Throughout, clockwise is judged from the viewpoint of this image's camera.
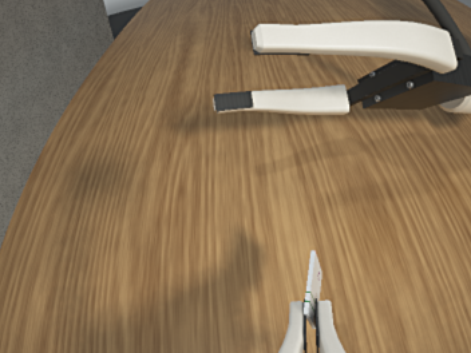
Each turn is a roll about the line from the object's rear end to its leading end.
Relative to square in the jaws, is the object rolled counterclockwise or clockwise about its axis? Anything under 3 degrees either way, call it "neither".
Counterclockwise
